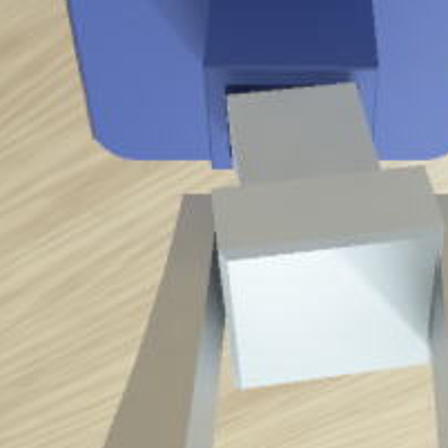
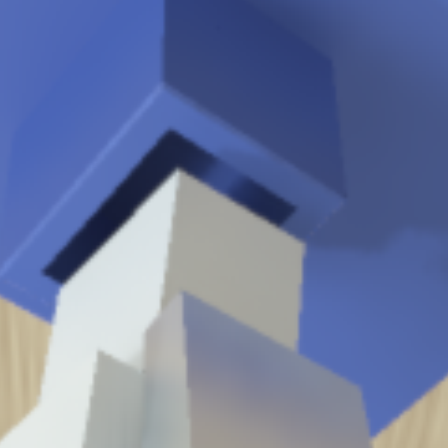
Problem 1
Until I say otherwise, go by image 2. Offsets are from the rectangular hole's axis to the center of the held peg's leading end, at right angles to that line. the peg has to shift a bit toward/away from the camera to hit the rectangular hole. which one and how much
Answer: toward, 1 mm
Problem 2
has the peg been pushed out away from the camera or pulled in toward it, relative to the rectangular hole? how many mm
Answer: pushed out away from the camera, 1 mm
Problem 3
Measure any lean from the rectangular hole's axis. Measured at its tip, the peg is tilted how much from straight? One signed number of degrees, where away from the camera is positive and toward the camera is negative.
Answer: -6°
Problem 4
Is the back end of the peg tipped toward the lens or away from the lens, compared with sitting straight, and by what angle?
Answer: Away from the lens, 6°
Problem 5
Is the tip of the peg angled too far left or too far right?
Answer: Too far right
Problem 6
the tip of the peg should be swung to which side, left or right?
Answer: left
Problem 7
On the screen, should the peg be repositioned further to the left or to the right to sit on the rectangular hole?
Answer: It should be repositioned further to the left.
